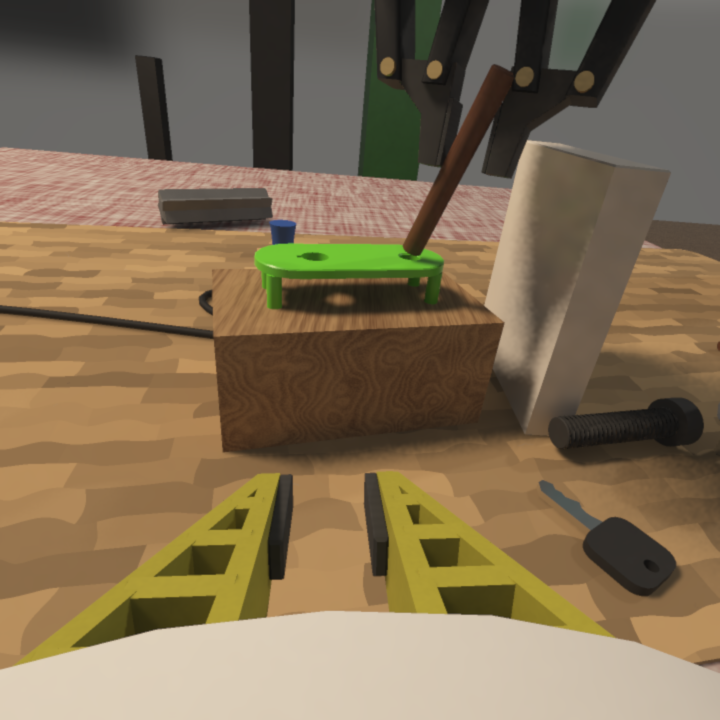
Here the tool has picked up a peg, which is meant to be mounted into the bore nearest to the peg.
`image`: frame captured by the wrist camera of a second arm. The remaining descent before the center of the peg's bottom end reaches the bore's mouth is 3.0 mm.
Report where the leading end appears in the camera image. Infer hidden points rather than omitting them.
(411, 250)

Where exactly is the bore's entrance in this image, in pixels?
(409, 256)

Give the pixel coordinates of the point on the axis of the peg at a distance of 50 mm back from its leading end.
(484, 108)

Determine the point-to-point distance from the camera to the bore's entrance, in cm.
17.3 cm

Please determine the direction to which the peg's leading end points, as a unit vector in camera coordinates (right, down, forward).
[-0.35, 0.66, 0.66]

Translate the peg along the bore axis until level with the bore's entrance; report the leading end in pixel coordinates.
(410, 258)

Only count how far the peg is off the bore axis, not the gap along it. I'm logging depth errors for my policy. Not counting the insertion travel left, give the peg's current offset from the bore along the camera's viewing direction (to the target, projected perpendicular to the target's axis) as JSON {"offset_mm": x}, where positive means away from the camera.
{"offset_mm": -2.7}

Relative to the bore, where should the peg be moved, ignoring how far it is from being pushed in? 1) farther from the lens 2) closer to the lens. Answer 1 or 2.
1

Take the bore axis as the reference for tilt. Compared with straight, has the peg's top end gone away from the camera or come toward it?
Toward

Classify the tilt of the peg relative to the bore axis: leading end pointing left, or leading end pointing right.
Left
